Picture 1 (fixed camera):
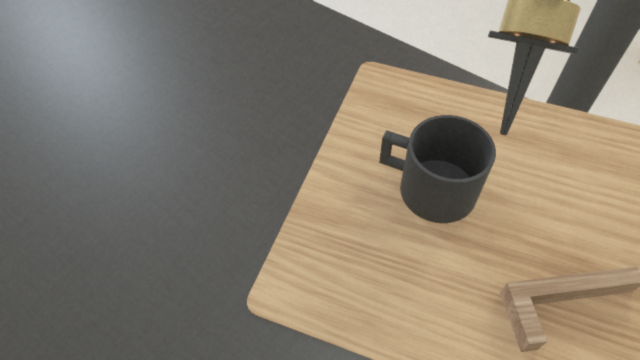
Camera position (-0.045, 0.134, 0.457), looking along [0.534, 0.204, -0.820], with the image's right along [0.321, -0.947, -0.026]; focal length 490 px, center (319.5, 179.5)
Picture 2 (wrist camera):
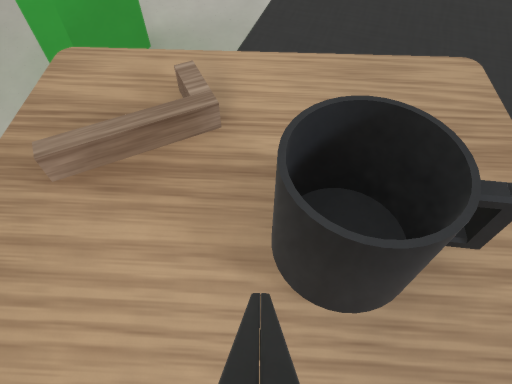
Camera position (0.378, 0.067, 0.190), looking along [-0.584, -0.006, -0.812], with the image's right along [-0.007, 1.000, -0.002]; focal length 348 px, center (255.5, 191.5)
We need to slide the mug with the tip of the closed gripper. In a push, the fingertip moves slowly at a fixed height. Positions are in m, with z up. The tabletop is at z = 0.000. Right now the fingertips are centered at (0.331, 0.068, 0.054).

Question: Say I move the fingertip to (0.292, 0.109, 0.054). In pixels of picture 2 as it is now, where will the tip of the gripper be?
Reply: (348, 214)

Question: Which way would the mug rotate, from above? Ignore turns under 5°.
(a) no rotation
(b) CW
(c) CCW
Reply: a
